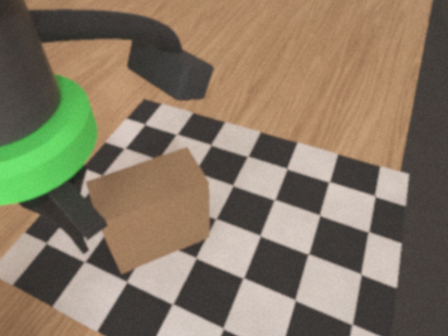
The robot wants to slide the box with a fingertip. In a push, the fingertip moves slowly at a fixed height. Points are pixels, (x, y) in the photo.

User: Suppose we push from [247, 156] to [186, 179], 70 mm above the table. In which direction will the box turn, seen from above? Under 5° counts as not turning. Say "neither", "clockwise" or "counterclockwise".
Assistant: neither

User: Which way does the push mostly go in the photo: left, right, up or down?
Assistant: left
